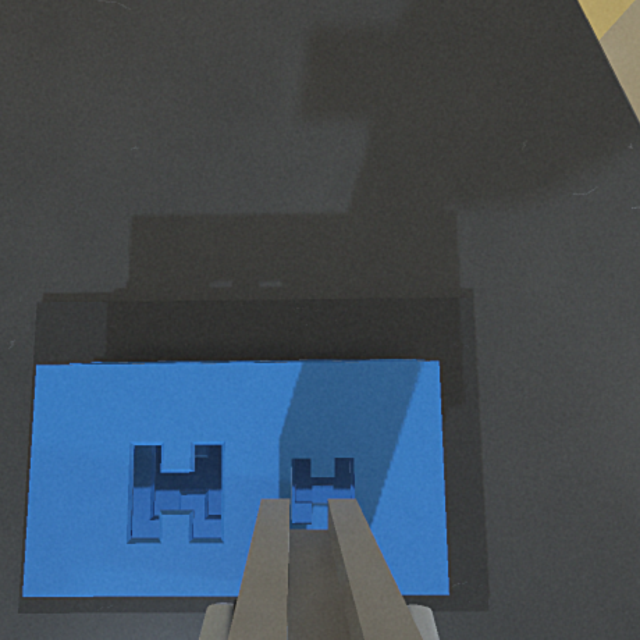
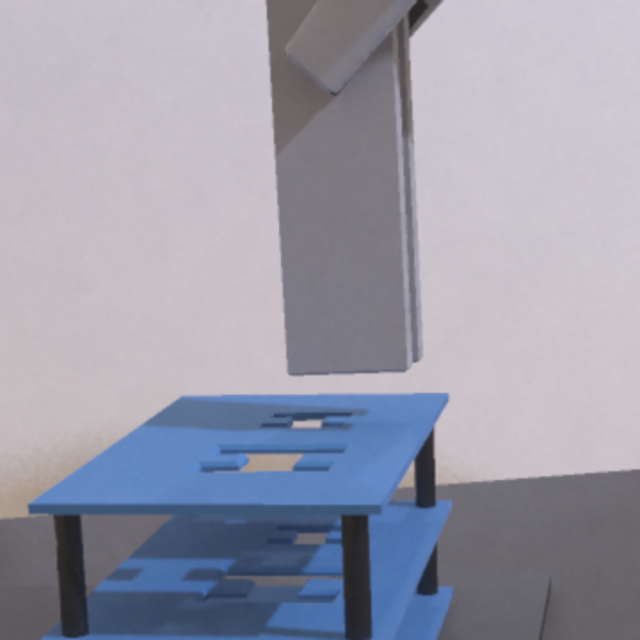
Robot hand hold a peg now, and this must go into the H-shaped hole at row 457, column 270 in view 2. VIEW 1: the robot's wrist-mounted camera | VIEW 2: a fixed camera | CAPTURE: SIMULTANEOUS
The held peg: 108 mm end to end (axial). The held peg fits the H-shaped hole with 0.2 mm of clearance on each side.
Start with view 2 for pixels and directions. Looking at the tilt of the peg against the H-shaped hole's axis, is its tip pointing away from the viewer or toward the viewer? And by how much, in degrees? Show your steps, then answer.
If it were straight, the peg would be seen about 82° from end-on
It's seen about 84° from end-on
Its rear end leans 84 - 82 = 2° away from the viewer, so its tip points toward the viewer
=> toward, 2°
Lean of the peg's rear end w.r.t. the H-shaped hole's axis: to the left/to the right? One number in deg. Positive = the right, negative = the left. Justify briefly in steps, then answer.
Tip at (357, 367)
50 mm back along its center line: (345, 129)
If it were straight, that would be at (349, 129)
The difference has a component of 4.3 px to the left
At about 4.78 px/mm, that's 4.3 / 4.78 = 0.9 mm
Its rear end leans asin(0.9 / 50) = 1° that way, so its tip points to the right
=> -1
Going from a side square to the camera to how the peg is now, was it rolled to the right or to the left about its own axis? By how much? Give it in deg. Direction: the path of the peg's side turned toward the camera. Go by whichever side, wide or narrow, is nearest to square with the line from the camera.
left, 10°
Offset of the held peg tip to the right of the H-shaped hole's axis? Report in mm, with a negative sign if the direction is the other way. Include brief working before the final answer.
Tip at (357, 367), H-shaped hole at (270, 457)
Gap along the axis ≈ 12.0 mm
Pushed straight in, it lands at (358, 422)
Its miss has a component of 89.7 px to the right
Scale that way ≈ 4.83 px/mm
Offset = 89.7 / 4.83 = 18.6 mm
=> 18.6
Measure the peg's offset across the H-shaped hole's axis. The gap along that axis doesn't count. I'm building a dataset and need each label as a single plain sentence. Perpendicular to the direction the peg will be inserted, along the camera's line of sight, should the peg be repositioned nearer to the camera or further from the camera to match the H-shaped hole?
It should be repositioned nearer to the camera.
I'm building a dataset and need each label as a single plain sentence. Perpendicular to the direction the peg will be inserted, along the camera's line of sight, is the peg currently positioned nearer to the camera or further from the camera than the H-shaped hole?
It is positioned further from the camera.
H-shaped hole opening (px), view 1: (176, 491)
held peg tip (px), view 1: (308, 549)
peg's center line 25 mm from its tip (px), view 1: (311, 579)
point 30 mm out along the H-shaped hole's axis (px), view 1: (149, 518)
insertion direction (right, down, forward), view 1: [0.02, 0.17, 0.99]
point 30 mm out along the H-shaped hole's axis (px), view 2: (263, 305)
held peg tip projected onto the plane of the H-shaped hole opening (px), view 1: (309, 536)
